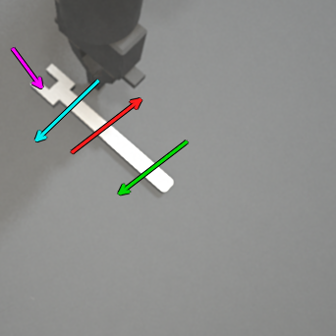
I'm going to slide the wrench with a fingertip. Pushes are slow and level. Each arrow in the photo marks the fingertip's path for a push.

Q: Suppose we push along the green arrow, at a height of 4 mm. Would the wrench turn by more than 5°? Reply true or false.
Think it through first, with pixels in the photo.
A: The push goes from (186, 142) to (119, 193).
In the photo, it goes mostly left.
The center of mass is at (96, 124).
The push's line passes below the center of mass.
Pushing left, below the center of mass, turns it clockwise.
Answer: true
